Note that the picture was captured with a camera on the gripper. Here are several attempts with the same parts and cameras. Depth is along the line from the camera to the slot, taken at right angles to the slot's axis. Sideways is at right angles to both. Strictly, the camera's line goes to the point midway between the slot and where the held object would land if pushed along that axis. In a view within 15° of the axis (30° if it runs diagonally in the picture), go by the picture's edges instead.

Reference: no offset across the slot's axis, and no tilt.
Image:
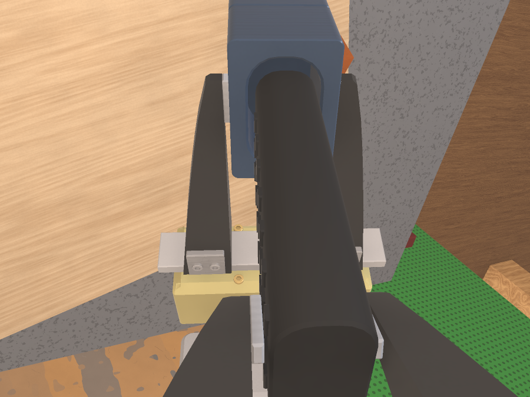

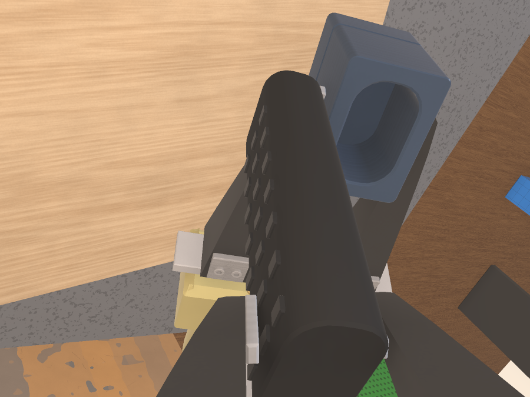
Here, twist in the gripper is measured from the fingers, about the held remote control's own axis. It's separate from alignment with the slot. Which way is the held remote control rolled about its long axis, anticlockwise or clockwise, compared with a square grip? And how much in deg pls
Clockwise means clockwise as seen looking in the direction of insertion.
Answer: 16° clockwise

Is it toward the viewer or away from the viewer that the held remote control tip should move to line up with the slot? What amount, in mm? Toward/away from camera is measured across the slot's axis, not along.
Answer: 19 mm away

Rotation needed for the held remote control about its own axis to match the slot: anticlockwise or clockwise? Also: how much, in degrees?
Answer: 2° anticlockwise

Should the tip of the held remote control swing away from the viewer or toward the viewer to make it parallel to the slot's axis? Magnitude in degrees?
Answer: 2° away

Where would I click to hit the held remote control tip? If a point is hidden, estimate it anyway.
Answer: (282, 119)

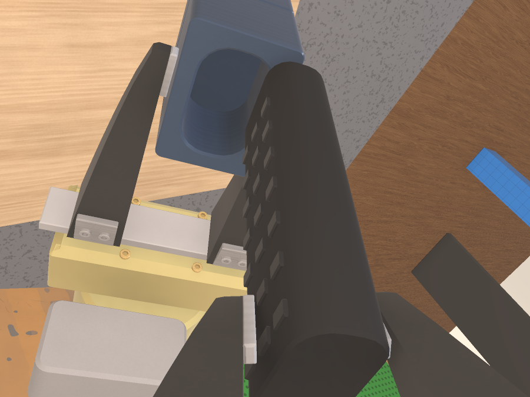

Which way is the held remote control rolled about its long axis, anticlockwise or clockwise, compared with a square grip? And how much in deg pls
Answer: 19° clockwise

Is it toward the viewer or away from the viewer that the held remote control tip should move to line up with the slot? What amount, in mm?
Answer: 2 mm toward

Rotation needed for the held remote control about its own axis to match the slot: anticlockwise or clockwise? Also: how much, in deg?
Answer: 0°

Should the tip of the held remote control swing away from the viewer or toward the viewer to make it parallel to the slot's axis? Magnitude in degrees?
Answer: 1° toward

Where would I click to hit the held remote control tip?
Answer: (283, 110)

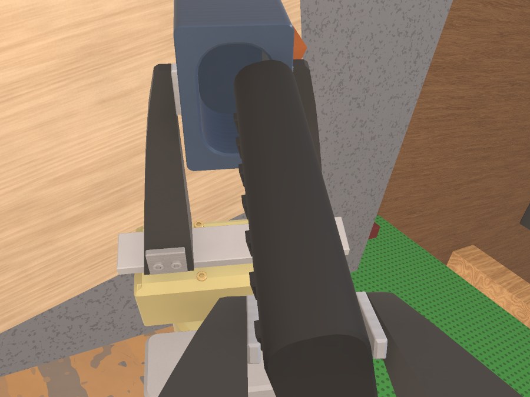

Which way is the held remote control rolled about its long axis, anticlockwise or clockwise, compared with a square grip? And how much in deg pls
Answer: 13° anticlockwise

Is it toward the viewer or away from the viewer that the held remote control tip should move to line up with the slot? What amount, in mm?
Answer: 3 mm toward

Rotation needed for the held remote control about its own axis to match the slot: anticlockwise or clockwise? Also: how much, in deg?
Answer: 13° clockwise

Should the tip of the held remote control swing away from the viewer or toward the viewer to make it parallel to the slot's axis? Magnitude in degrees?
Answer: 3° away

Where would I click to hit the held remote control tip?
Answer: (270, 109)

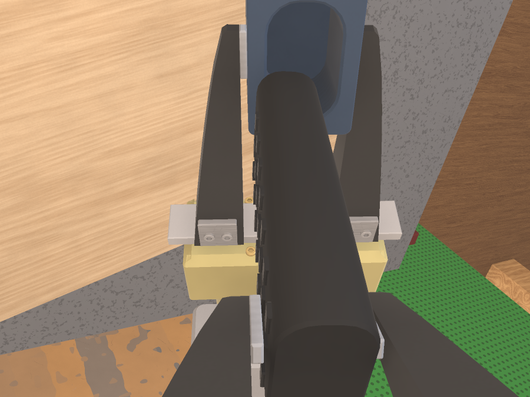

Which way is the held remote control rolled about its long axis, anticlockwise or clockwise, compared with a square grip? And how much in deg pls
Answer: 3° clockwise

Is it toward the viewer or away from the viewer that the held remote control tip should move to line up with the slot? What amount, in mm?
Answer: 14 mm toward

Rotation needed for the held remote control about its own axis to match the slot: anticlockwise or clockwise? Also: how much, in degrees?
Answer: 3° anticlockwise

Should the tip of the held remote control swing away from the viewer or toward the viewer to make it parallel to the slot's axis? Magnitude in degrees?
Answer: 0°

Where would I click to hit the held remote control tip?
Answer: (284, 120)

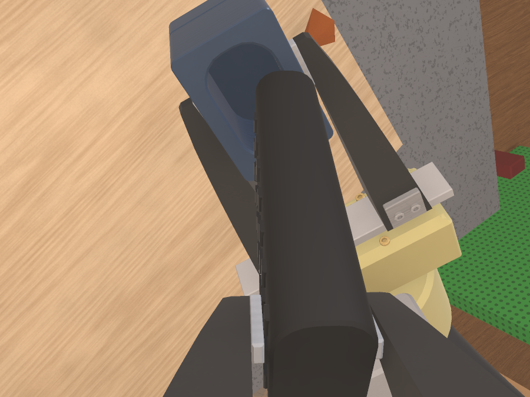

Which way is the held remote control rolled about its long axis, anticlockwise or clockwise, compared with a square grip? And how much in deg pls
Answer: 0°

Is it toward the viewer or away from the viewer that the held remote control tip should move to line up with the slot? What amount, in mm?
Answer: 6 mm toward

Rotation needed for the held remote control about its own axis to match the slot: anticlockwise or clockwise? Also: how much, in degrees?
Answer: 28° anticlockwise

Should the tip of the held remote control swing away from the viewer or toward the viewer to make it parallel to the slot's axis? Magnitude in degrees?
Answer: 2° away

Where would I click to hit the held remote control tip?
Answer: (284, 119)

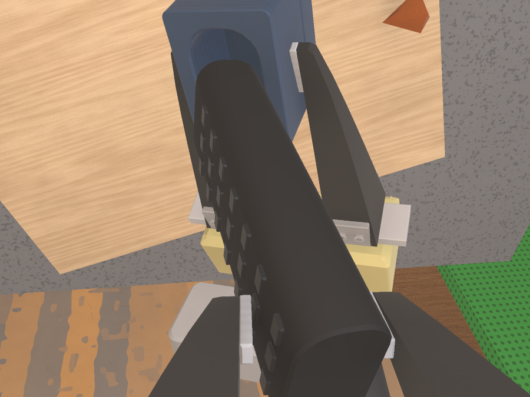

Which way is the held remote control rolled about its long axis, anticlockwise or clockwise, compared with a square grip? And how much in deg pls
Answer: 7° clockwise

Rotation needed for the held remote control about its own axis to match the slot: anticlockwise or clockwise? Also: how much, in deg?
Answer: 17° anticlockwise

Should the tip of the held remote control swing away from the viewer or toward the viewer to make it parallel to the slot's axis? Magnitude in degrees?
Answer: 19° toward

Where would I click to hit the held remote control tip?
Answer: (224, 109)

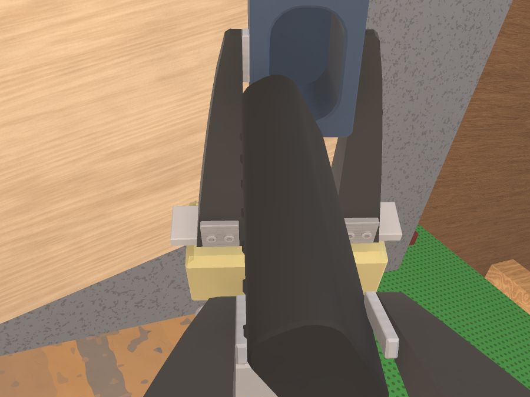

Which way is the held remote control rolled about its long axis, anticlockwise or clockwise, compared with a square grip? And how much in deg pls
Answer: 28° anticlockwise

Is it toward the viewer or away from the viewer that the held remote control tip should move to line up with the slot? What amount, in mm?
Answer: 13 mm toward

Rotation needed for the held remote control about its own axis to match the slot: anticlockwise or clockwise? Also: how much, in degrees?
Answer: 28° clockwise

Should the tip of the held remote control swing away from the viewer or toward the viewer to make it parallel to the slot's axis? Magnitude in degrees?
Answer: 1° toward

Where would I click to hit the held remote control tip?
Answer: (283, 122)
